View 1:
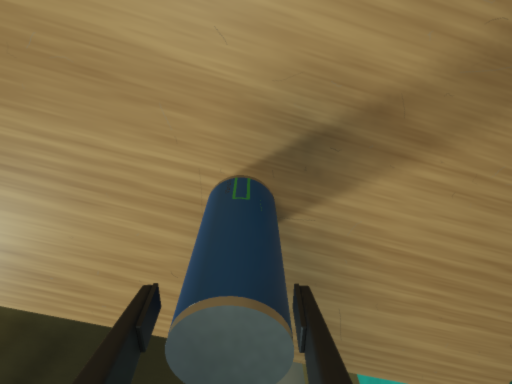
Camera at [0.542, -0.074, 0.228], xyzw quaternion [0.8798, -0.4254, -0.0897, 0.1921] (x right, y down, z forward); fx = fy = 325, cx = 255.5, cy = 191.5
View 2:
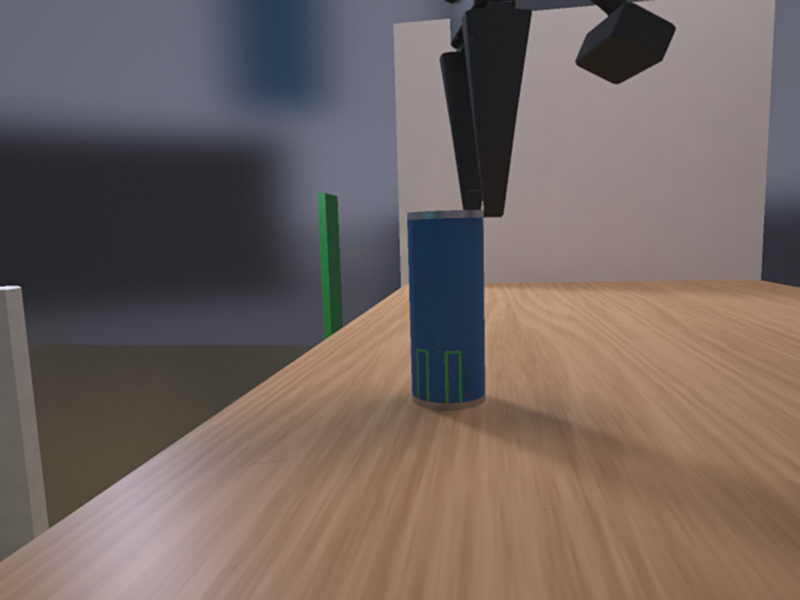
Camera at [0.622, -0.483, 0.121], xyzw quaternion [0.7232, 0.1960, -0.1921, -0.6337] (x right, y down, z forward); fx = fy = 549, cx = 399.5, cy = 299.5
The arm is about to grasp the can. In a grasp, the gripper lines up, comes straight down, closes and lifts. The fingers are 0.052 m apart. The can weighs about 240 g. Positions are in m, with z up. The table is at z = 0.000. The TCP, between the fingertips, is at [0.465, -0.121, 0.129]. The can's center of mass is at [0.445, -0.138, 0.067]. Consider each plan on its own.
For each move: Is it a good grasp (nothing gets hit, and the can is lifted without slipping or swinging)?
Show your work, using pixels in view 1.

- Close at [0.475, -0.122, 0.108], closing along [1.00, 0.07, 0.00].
Open fingertips: [214, 287] and [279, 205]
Their height above the table: 0.108 m
Way in: a finger hits the can at [218, 338].
Answer: No.

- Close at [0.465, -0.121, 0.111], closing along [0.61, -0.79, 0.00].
Open fingertips: [170, 265] and [288, 266]
Their height above the table: 0.111 m
Way in: clear.
The fingers overlap it by 0.023 m from their tips.
They meet a corner or a slope.
That's too steep for friction to hold.
Answer: No.
